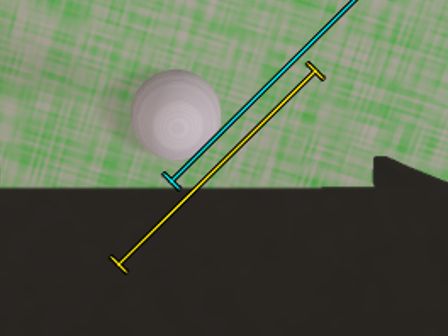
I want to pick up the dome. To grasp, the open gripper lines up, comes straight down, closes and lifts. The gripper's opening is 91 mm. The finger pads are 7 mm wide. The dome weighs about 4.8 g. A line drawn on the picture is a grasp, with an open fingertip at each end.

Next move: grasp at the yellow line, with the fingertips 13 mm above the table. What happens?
The fingers miss it, and close on air.
